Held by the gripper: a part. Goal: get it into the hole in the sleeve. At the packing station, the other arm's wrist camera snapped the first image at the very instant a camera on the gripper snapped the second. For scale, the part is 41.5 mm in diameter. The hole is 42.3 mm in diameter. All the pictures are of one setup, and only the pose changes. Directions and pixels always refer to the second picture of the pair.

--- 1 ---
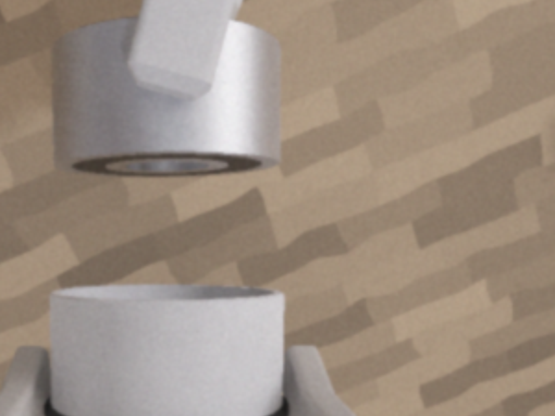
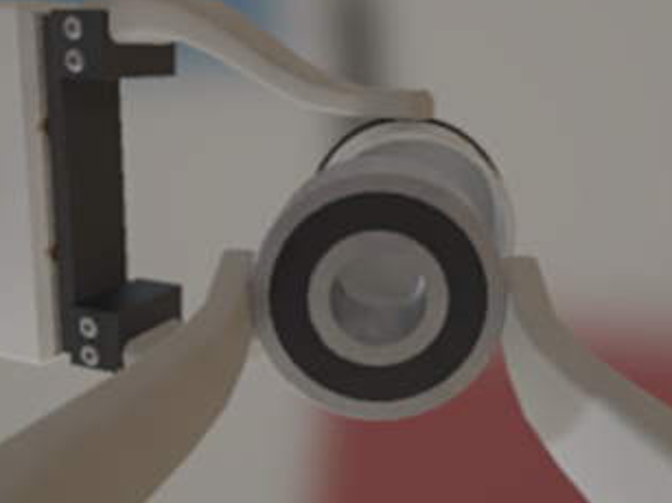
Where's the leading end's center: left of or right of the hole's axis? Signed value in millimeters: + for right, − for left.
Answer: -6.3
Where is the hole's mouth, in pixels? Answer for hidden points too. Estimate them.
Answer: (409, 236)

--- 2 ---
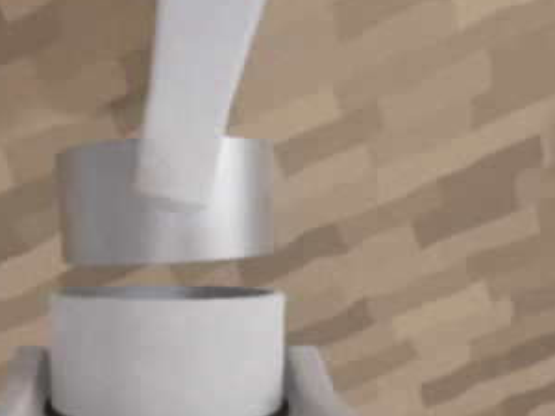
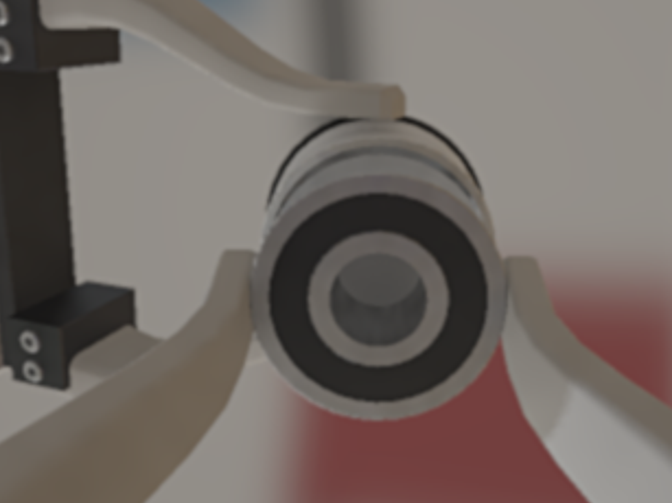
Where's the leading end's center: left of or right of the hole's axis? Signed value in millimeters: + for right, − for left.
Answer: 0.0
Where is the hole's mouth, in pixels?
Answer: (378, 252)
